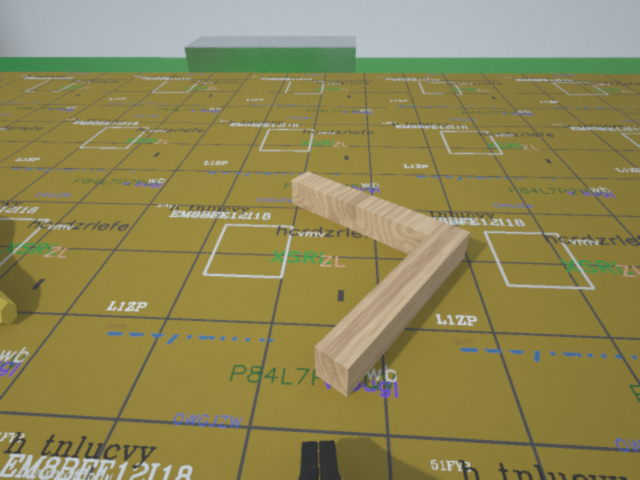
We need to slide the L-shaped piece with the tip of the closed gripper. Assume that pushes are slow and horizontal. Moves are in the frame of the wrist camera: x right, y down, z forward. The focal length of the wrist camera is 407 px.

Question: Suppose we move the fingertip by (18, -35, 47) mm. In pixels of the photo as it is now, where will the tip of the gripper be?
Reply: (359, 315)

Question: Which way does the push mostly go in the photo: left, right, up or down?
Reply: up

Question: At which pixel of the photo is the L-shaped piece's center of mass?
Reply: (379, 249)

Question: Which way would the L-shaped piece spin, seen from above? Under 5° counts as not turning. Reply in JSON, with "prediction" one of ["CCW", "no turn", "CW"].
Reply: {"prediction": "no turn"}

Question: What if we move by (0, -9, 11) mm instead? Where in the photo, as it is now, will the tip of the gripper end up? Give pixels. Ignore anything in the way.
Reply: (318, 410)

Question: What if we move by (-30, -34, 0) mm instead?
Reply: (224, 345)

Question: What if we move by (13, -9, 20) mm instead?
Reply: (353, 398)
